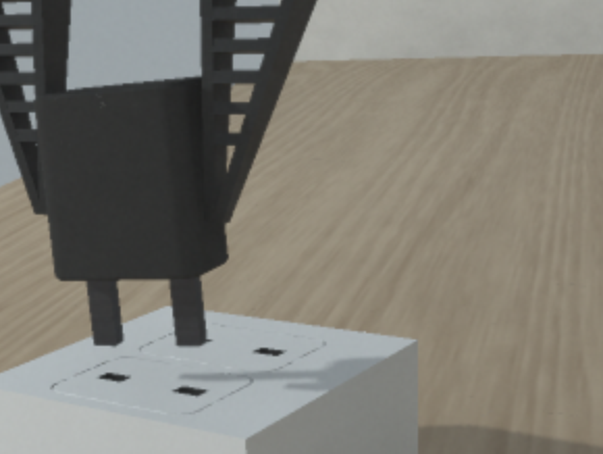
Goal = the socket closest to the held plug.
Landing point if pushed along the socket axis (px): (151, 384)
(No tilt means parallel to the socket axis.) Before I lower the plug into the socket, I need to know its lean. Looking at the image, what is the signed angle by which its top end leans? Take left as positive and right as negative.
4°
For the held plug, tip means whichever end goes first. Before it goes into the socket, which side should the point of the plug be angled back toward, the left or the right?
It should be angled back toward the left.
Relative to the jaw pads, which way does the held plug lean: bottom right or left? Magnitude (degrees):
Right, 5°
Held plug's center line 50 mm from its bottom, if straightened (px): (141, 137)
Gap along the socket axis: 10 mm
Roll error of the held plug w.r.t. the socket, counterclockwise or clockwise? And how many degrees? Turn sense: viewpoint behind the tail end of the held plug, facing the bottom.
Counterclockwise, 9°
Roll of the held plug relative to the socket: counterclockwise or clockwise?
Counterclockwise
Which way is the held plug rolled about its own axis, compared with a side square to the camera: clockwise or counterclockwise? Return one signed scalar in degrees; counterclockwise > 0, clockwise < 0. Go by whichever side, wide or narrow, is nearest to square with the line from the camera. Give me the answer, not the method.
-27
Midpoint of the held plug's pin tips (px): (149, 344)
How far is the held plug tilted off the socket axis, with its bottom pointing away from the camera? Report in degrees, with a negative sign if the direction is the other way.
-3
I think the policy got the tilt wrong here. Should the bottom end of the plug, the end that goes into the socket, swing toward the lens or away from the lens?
away
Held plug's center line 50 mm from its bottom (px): (126, 137)
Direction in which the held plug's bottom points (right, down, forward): [0.12, 0.98, 0.13]
